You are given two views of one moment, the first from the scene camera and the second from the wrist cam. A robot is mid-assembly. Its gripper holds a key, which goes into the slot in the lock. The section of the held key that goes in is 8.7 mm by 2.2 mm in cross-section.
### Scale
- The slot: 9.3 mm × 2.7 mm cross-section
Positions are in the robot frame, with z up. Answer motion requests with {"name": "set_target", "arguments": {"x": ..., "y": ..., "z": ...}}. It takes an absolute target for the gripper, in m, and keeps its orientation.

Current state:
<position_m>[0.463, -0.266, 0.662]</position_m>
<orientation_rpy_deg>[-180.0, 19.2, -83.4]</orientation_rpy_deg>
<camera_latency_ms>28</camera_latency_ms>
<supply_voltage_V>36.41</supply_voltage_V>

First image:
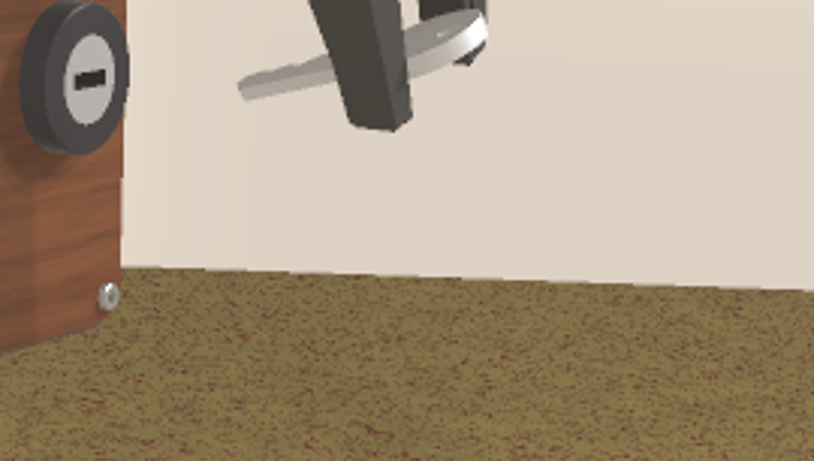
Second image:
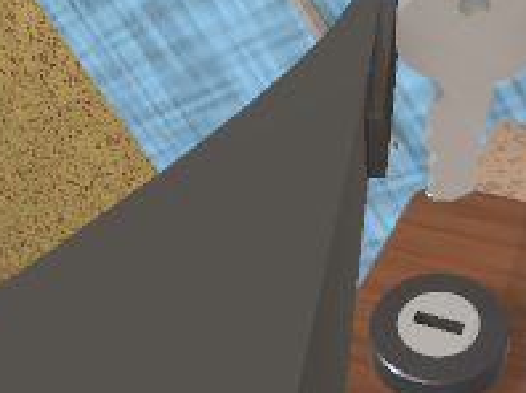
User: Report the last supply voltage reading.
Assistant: 36.41 V

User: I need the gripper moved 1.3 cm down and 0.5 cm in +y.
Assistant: {"name": "set_target", "arguments": {"x": 0.463, "y": -0.261, "z": 0.649}}
